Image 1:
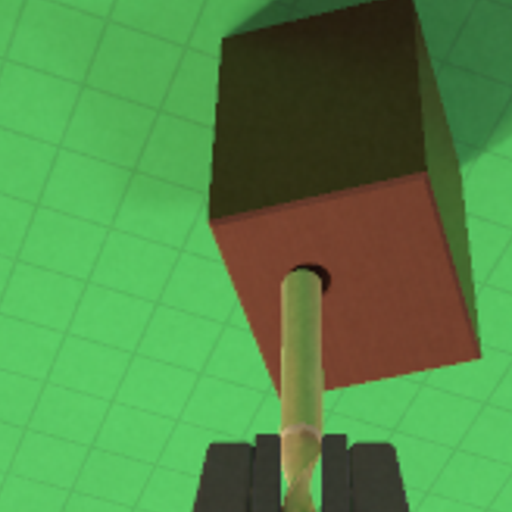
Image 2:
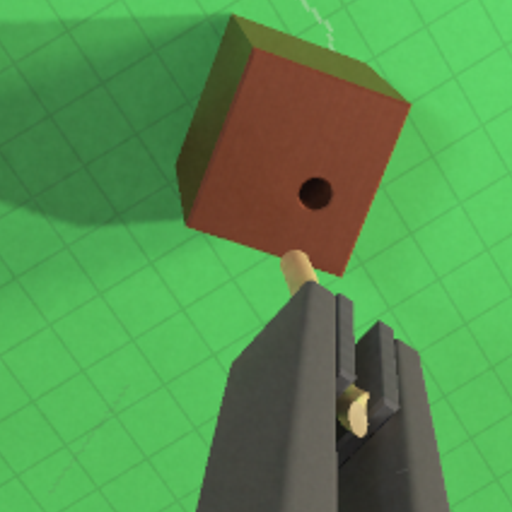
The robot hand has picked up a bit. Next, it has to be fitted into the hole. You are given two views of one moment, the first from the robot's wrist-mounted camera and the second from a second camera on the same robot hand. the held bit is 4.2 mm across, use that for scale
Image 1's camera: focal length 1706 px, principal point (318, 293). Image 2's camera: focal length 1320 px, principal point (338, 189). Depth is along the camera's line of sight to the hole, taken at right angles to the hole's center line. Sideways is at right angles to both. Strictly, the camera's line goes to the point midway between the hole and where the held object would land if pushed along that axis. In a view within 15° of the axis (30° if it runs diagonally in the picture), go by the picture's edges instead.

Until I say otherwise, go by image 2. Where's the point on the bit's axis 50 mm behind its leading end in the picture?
(350, 401)

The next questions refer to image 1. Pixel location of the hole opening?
(309, 281)

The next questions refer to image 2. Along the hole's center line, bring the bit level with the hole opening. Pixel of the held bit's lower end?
(285, 241)

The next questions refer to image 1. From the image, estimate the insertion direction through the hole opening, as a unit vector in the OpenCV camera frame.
[0.00, -0.64, 0.77]

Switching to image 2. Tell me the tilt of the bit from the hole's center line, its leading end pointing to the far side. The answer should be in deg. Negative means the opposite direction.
0

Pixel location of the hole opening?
(315, 194)

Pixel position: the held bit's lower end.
(294, 262)

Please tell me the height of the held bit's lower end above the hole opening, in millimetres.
10.7 mm

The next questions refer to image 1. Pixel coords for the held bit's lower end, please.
(302, 282)

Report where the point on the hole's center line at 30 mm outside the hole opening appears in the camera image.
(308, 464)

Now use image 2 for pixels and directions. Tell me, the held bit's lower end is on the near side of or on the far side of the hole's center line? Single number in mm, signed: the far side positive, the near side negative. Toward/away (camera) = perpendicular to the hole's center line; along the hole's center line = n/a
4.8

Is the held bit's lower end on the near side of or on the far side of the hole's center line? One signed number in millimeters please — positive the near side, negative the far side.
-4.8

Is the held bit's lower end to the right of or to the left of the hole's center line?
Left

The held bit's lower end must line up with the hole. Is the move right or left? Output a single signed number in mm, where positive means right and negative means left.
7.2

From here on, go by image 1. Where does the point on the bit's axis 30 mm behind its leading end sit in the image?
(301, 481)

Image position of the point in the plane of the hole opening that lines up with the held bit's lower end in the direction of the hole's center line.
(302, 223)
